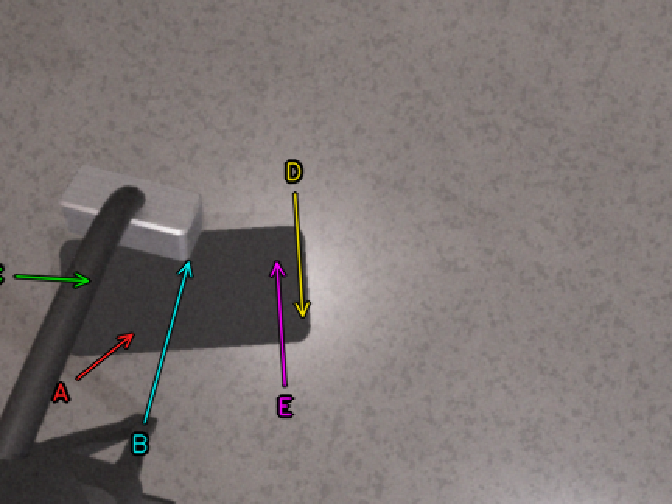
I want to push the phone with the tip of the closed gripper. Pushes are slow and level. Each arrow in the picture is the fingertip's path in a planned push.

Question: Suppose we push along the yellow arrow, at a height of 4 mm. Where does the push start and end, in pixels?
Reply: From (295, 193) to (302, 315)

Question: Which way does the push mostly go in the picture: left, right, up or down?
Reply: down

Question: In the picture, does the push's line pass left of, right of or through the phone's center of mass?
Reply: Right of it

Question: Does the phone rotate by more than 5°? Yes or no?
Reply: Yes
